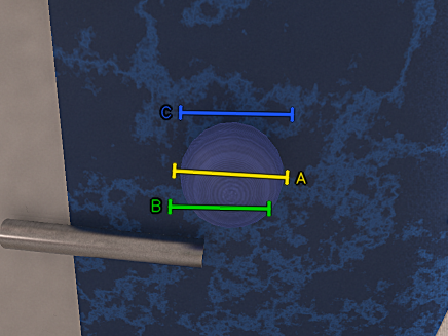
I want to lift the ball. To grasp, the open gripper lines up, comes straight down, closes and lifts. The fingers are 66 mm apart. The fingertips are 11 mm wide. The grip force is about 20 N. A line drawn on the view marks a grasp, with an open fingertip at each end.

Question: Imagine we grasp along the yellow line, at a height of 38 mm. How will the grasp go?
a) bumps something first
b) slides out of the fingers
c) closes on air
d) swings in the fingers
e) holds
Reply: e
